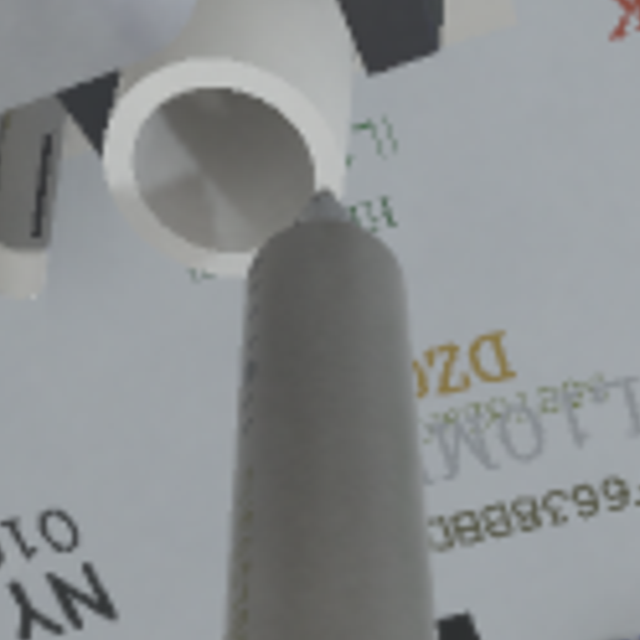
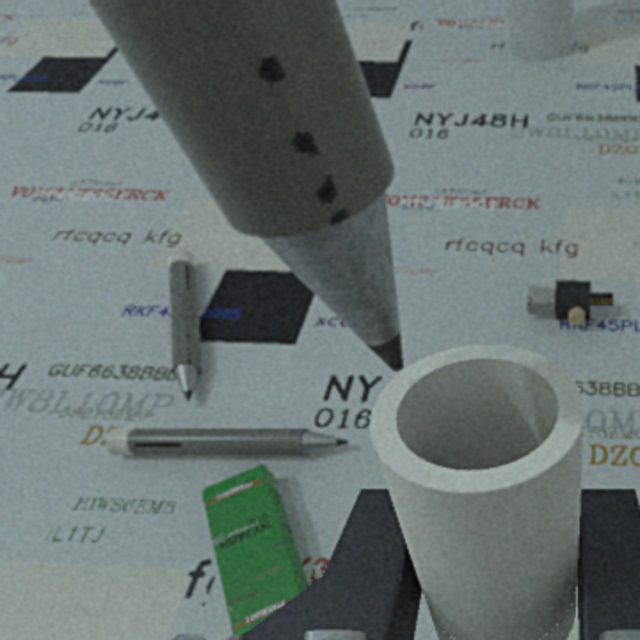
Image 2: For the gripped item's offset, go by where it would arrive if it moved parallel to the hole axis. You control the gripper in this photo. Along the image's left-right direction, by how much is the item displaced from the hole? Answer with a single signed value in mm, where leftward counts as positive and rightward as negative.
+7 mm

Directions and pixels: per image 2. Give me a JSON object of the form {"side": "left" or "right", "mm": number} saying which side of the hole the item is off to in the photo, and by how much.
{"side": "left", "mm": 7}

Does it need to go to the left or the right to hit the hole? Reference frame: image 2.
right

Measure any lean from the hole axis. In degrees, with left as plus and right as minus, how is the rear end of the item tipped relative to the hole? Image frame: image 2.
+8°

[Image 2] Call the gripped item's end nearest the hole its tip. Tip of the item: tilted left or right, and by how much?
Right by 8°

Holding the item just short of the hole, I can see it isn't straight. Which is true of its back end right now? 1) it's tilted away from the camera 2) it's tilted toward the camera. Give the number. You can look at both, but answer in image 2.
2

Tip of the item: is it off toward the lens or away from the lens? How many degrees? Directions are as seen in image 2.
Away from the lens, 4°

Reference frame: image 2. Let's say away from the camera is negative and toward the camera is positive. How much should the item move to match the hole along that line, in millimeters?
+6 mm

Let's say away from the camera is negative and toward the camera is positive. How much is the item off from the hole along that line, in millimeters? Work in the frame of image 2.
-6 mm

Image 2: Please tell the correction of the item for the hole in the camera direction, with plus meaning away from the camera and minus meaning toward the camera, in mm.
-6 mm
